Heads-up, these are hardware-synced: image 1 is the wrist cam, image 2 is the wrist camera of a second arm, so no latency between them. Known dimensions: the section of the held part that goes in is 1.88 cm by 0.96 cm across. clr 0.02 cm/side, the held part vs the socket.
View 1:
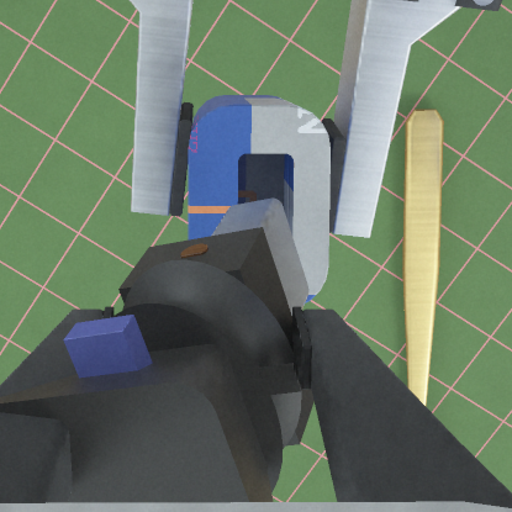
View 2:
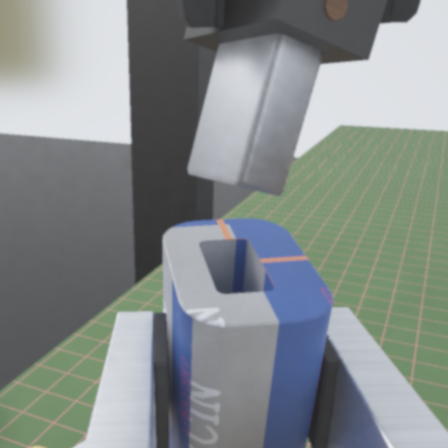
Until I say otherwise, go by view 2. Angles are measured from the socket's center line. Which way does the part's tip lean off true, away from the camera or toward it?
Toward
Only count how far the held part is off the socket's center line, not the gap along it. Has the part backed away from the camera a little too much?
Yes
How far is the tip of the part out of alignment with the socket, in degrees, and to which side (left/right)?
11 degrees, left
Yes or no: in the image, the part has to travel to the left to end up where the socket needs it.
No
